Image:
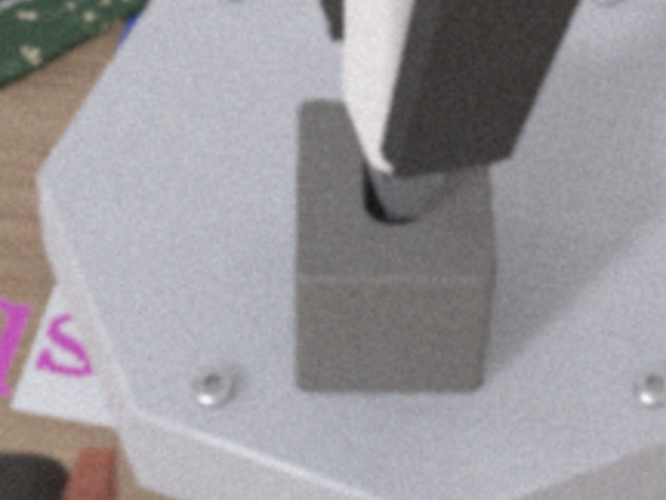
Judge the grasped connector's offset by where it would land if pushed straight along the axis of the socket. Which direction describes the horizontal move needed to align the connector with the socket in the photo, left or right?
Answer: Left
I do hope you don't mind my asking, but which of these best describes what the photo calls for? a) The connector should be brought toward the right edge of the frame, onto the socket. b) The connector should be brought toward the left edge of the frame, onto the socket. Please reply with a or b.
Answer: b
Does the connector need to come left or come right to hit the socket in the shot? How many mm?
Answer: Left, 1.0 mm
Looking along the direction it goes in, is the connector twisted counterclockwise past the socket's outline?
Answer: Yes.
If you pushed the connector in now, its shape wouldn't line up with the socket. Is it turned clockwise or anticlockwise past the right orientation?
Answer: It's turned anticlockwise past it.
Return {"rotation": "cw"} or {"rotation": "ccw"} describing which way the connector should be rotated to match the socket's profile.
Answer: {"rotation": "cw"}
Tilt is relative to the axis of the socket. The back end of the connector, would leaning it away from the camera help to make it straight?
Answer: Yes
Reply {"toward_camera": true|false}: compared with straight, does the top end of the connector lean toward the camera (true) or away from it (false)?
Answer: {"toward_camera": true}
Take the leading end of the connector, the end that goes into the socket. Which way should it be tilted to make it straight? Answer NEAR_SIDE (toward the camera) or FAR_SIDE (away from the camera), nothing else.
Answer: NEAR_SIDE
